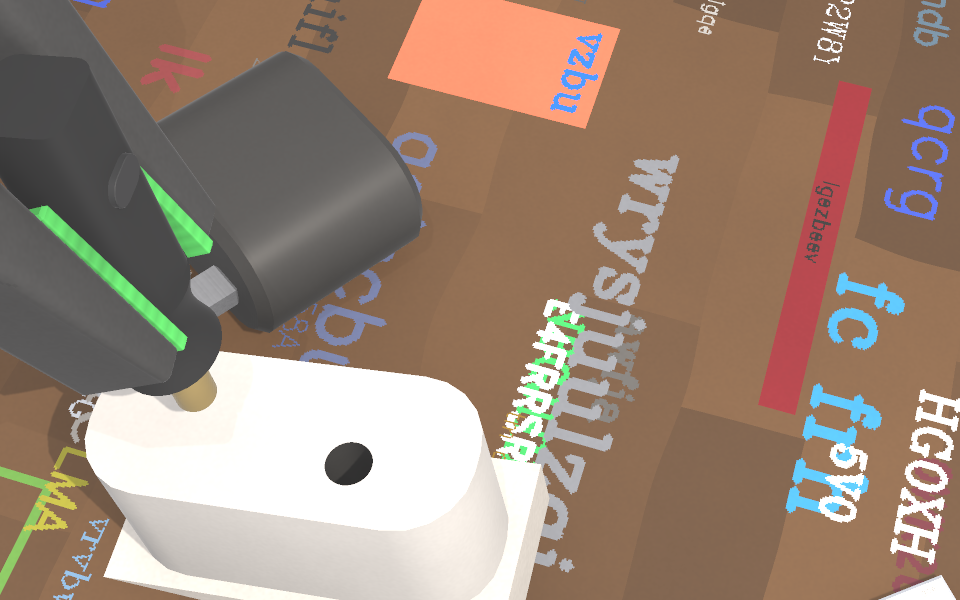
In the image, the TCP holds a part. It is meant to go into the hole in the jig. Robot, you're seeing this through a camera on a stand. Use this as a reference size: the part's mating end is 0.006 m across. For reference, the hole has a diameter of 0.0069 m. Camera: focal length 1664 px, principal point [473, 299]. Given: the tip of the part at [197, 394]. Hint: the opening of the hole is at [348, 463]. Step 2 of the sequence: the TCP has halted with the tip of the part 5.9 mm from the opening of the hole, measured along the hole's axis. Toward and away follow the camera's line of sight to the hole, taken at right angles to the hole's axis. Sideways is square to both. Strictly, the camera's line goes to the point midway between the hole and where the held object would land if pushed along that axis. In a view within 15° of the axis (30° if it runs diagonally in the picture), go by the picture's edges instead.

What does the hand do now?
Move the part 15 mm right and 18 mm to the near side. Then guide it straight in.

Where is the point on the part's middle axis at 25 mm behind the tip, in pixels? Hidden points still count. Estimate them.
[140, 293]

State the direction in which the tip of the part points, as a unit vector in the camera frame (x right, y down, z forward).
[0.16, 0.57, 0.81]

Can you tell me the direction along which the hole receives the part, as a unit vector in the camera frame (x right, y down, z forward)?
[0.15, 0.57, 0.81]

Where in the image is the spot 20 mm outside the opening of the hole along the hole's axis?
[315, 387]

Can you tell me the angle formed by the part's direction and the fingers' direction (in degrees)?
17

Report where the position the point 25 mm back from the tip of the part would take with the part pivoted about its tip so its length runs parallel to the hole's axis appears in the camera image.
[141, 293]

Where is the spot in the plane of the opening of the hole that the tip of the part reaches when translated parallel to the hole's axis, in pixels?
[208, 416]
